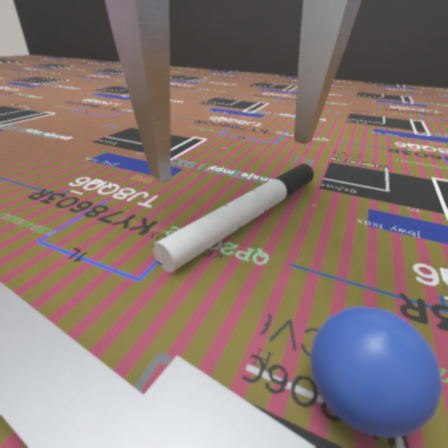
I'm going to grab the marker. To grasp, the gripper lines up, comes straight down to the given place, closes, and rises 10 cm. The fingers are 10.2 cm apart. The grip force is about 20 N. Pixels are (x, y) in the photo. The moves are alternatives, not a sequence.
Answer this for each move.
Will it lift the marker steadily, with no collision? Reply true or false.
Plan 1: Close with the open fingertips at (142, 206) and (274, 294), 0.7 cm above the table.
true
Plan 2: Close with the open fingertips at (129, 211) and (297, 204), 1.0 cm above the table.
false
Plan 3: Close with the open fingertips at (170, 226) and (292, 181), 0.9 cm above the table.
false
